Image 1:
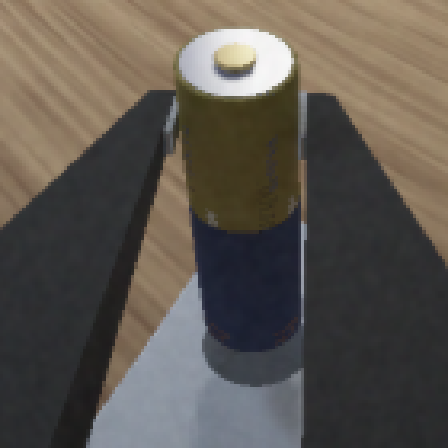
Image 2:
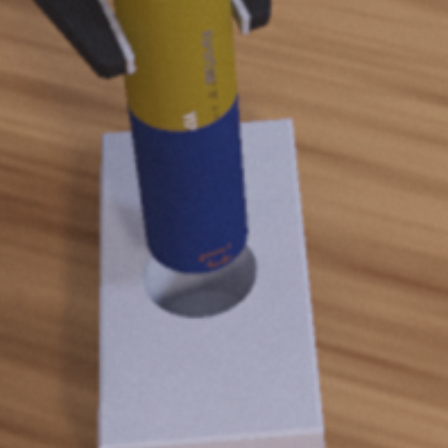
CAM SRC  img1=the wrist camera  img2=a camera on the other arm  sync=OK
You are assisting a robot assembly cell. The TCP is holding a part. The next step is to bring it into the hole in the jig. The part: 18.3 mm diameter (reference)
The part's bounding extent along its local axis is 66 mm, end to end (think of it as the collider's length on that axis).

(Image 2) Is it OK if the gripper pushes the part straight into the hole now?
Yes. It's lined up and straight, so slide it straight in.
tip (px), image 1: (252, 315)
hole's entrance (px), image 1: (255, 344)
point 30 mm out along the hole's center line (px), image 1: (249, 254)
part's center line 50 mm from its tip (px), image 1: (239, 134)
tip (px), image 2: (197, 235)
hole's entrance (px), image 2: (199, 271)
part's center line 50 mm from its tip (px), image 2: (175, 28)
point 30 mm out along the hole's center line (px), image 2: (187, 158)
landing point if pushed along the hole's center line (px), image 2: (201, 272)
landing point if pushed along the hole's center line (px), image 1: (254, 343)
